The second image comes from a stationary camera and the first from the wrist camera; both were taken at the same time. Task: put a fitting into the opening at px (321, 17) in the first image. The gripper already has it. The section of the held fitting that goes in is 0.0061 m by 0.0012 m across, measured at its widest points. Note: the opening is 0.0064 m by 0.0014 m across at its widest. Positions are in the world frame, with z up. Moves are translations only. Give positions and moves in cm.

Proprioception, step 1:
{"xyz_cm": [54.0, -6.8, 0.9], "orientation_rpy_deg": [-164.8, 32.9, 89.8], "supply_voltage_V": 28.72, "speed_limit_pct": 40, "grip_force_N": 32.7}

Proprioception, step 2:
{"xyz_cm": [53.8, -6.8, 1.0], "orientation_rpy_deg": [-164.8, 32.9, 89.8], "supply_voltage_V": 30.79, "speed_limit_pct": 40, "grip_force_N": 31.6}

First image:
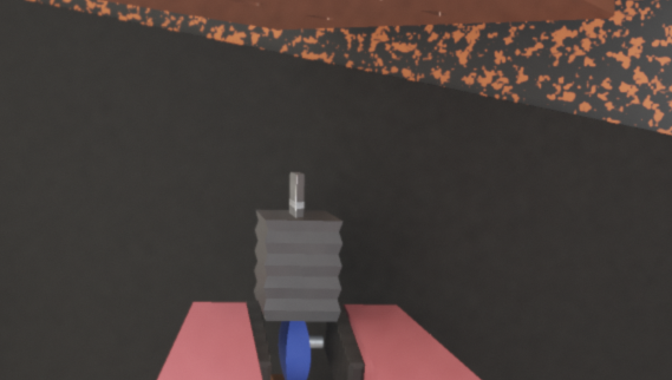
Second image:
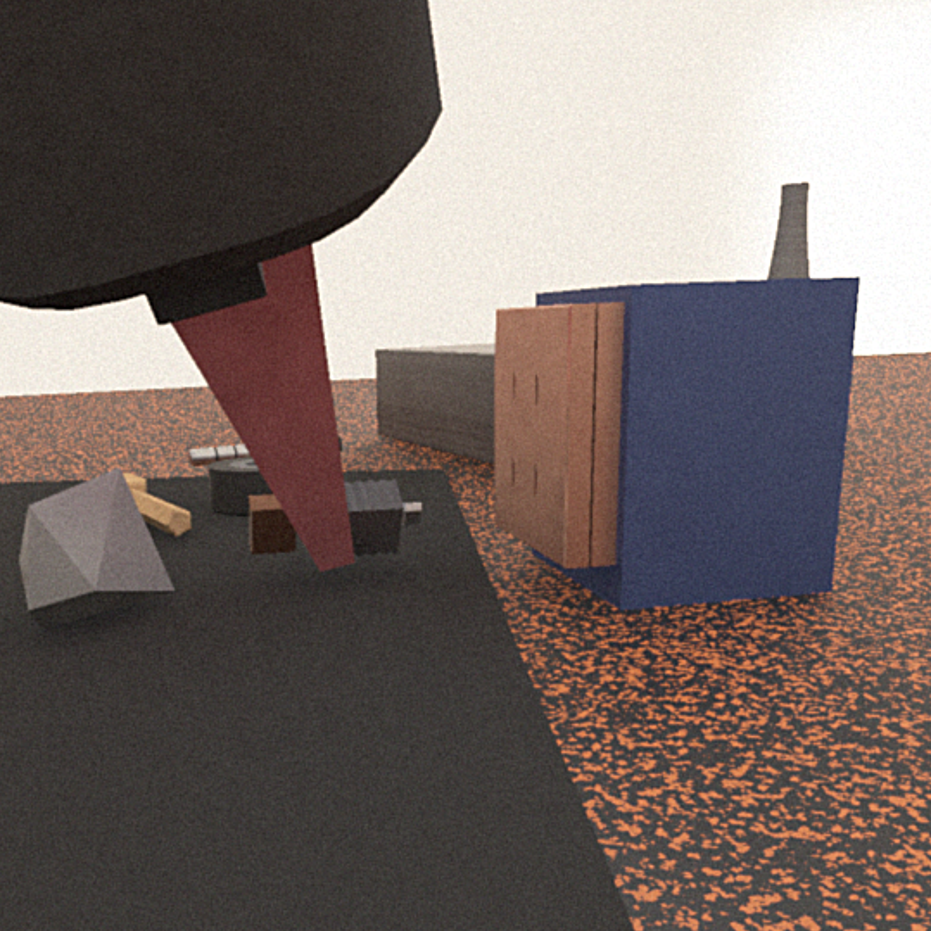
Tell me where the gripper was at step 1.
[54.0, -6.8, 0.9]

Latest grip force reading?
31.6 N

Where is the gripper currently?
[53.8, -6.8, 1.0]

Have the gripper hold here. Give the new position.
[53.8, -6.8, 1.0]
